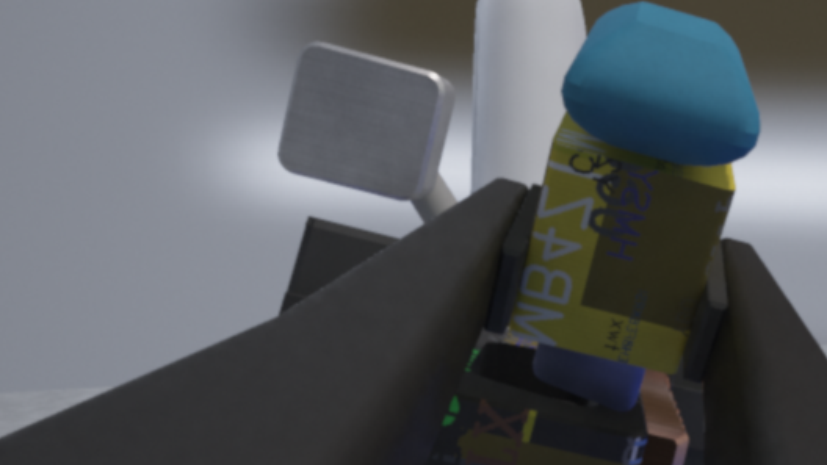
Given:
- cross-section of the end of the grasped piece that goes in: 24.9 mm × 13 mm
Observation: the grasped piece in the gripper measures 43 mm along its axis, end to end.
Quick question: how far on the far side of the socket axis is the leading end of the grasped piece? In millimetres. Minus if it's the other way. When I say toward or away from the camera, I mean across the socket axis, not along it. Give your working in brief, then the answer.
Tip at (589, 352), socket at (538, 368)
Gap along the axis ≈ 3.9 mm
Pushed straight in, it lands at (581, 381)
Its miss has a component of 2.2 px to the near side
Scale that way ≈ 1.72 px/mm
Offset = 2.2 / 1.72 = 1.3 mm
Answer: -1.3

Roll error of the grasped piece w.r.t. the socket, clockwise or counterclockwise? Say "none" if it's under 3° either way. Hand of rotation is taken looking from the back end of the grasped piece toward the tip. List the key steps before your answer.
Across its tip, its midline runs from (542, 341) to (635, 363)
Matched to the socket, that would run from (542, 341) to (635, 363)
So it's rolled about 0°
Answer: none

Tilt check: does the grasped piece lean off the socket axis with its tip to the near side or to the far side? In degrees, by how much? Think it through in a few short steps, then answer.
If it were straight, the grasped piece would be seen about 79° from end-on
It's seen about 60° from end-on
Its back end leans 79 - 60 = 19° to the near side, so its tip points to the far side
Answer: Far side, 19°
